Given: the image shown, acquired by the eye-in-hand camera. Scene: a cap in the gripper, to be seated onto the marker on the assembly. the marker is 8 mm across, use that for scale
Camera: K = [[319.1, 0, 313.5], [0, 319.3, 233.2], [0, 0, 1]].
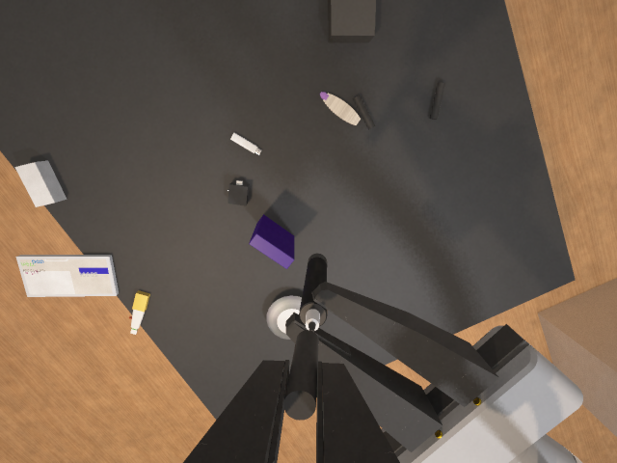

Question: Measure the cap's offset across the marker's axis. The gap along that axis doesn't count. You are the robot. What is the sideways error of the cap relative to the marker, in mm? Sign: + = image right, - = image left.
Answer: -1.5 mm
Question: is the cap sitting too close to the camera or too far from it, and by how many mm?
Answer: too close to the camera, 1.0 mm
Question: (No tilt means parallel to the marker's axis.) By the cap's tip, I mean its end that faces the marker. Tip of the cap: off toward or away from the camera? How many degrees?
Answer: Away, 5°
